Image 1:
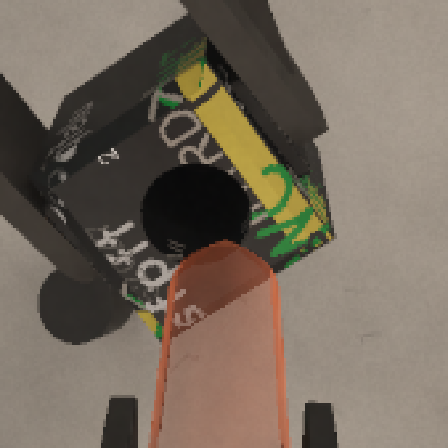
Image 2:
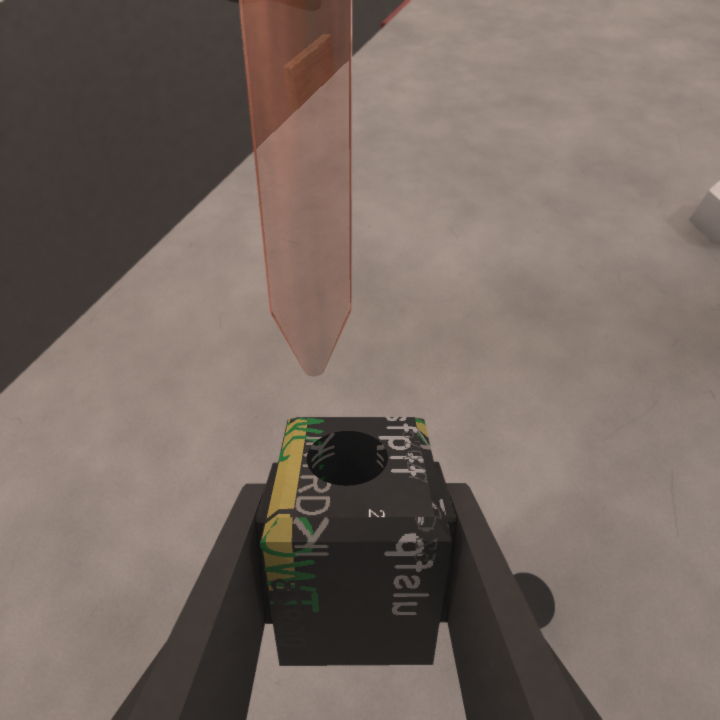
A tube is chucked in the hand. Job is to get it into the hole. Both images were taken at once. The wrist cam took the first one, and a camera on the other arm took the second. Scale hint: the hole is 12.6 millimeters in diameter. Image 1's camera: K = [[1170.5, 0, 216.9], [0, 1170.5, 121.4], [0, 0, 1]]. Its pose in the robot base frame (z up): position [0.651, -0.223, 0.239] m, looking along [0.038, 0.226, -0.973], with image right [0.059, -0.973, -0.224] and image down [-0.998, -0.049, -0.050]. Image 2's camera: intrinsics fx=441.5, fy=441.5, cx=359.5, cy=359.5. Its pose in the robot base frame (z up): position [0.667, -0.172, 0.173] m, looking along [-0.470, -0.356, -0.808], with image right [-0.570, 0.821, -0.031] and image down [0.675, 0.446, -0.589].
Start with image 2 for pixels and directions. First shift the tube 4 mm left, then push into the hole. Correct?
No. That move goes the wrong way. Move the tube 4 mm right. Then push it straight in.
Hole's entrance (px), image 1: (196, 214)
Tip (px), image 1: (225, 251)
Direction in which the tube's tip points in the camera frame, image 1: [0.02, -0.33, 0.94]
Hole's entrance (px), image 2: (347, 456)
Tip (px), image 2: (314, 371)
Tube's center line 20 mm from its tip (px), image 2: (306, 222)
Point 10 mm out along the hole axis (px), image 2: (346, 402)
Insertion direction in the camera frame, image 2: [0.00, 0.88, 0.48]
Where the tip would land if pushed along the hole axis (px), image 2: (318, 457)
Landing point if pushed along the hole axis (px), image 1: (226, 192)
